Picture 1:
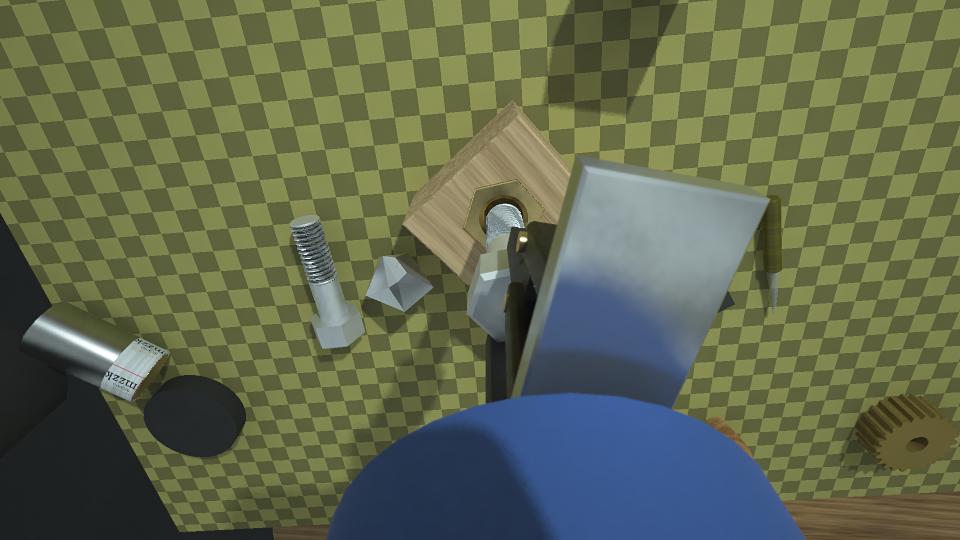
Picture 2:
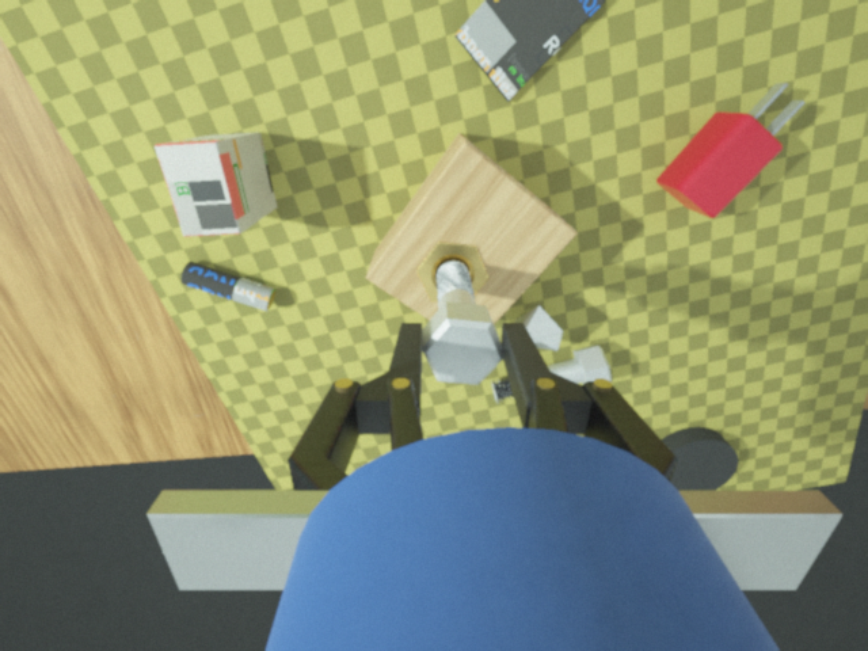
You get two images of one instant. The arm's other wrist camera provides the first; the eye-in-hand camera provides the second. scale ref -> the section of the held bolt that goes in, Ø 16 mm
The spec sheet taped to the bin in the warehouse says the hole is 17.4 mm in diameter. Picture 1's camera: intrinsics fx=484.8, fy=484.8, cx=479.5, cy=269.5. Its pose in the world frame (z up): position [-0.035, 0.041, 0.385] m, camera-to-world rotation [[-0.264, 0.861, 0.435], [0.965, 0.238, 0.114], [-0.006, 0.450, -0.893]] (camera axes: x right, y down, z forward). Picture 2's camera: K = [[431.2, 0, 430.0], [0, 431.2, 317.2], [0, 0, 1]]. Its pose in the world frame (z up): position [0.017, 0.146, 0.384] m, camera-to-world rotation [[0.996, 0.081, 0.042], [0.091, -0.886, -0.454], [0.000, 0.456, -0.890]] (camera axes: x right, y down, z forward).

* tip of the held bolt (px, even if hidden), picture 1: (504, 220)
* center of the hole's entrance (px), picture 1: (503, 218)
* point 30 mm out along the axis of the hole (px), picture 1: (506, 246)
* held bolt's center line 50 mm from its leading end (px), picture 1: (509, 273)
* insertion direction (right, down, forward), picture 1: [0.01, -0.45, 0.89]
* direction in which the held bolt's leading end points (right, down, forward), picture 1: [0.01, -0.45, 0.89]
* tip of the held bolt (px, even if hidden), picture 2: (453, 275)
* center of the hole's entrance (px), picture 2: (452, 275)
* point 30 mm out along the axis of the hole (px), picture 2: (456, 300)
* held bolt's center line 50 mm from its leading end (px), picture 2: (459, 324)
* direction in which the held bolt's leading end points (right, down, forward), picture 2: [0.00, -0.46, 0.89]
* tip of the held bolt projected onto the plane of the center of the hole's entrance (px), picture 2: (452, 274)
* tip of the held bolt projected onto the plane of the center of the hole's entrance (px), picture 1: (504, 218)
